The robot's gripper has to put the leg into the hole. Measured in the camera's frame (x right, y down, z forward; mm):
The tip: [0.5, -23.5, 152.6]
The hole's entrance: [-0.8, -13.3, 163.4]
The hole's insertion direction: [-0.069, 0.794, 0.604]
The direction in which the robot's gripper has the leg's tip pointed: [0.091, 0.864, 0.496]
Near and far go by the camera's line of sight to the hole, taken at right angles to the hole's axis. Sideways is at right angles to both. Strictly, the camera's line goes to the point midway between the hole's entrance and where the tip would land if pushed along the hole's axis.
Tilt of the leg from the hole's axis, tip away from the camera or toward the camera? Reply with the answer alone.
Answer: toward

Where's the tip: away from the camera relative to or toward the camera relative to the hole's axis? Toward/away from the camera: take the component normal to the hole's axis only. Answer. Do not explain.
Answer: toward

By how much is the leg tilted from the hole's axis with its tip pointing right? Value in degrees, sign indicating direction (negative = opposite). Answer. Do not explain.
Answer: 9
